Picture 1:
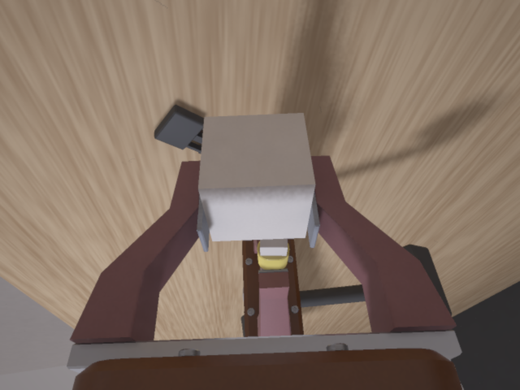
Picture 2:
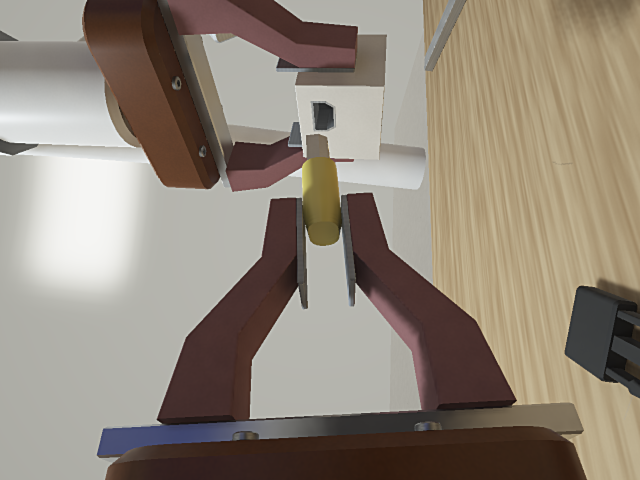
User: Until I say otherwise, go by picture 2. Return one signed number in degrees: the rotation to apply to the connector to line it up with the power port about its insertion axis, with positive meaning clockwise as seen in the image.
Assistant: 3.1

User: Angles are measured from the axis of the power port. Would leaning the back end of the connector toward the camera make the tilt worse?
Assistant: Yes

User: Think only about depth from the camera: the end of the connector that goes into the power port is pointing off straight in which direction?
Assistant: Away from the camera

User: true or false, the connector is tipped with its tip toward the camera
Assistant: false

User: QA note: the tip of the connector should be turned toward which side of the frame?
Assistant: Right

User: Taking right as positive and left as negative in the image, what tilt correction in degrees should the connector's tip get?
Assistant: 8.9°

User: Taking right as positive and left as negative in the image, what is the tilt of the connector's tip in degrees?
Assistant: -8.9°

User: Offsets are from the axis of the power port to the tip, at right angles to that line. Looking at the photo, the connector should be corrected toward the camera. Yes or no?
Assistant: No
